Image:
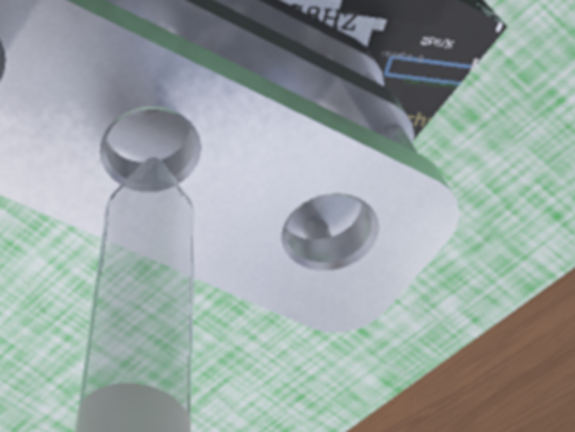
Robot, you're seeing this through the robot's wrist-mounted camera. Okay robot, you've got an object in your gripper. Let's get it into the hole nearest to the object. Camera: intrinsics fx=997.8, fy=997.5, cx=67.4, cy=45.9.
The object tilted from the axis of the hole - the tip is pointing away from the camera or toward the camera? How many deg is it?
toward, 1.7°
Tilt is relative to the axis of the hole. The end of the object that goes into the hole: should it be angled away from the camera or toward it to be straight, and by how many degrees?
Away from the camera, 1.7°
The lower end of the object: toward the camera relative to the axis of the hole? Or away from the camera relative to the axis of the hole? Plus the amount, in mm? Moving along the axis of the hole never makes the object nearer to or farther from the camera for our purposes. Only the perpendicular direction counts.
away, 0.1 mm
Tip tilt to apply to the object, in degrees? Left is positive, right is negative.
+7.7°
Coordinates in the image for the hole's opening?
(150, 150)
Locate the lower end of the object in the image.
(153, 165)
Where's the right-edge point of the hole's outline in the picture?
(195, 144)
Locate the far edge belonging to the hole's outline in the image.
(155, 186)
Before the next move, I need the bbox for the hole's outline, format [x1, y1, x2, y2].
[106, 112, 195, 187]
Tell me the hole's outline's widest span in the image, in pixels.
90 px
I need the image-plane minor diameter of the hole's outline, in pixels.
74 px
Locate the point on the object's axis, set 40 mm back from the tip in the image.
(137, 367)
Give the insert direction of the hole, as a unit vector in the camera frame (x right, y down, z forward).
[-0.01, -0.46, 0.89]
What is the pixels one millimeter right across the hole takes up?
6.3
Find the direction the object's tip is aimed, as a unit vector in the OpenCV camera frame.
[0.12, -0.50, 0.86]
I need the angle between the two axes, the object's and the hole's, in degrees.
7.9°
